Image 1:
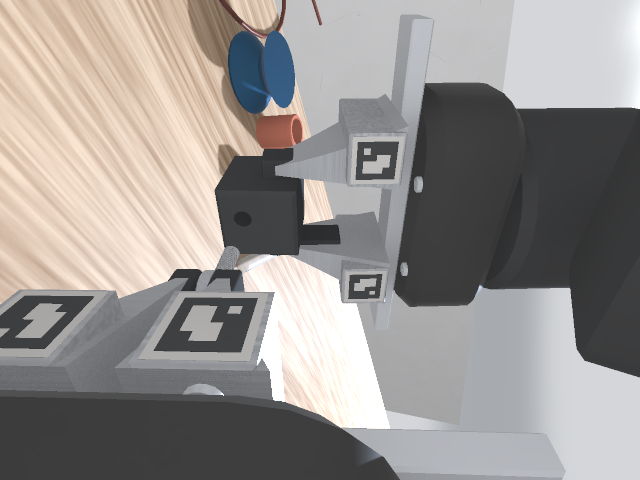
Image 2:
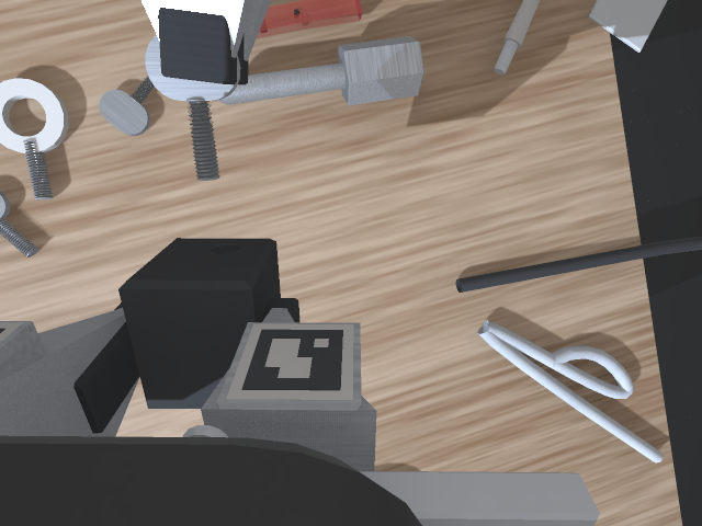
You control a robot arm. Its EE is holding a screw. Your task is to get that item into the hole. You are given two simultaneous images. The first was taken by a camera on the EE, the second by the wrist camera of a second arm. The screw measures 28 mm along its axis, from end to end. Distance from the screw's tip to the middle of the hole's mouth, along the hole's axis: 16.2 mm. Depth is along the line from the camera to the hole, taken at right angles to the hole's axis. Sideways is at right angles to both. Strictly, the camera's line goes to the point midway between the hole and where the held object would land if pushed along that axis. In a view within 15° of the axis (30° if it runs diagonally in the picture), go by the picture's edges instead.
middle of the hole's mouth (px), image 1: (242, 219)
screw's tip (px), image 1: (231, 252)
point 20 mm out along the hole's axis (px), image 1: (228, 254)
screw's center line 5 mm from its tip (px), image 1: (227, 262)
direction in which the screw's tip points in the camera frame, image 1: [0.05, -0.57, 0.82]
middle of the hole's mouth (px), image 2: (225, 248)
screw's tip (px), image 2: (208, 178)
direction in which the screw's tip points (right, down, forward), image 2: [0.00, 0.92, 0.38]
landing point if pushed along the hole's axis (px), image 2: (218, 248)
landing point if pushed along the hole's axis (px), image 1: (242, 223)

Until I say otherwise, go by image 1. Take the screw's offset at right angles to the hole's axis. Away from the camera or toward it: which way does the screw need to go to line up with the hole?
toward

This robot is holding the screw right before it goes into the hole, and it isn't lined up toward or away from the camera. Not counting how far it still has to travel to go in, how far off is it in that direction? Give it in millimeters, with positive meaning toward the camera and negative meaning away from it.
-1.6 mm

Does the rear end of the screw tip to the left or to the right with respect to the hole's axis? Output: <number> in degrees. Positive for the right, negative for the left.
-1
